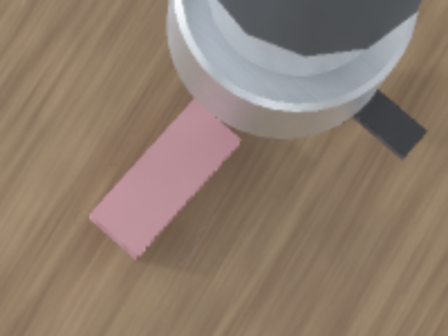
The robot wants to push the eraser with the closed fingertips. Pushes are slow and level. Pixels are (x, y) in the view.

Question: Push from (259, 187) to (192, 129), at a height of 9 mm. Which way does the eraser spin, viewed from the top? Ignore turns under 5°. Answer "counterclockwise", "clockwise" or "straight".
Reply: counterclockwise
